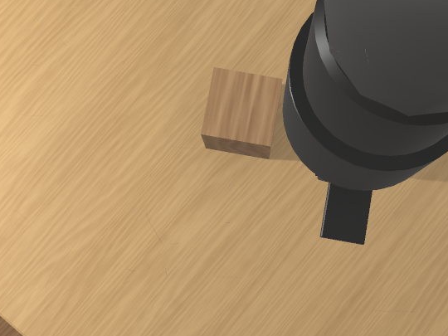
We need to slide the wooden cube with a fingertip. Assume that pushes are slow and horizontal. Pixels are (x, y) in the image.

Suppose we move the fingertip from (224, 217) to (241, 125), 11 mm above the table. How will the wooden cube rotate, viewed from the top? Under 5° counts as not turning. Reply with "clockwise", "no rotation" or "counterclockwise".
no rotation
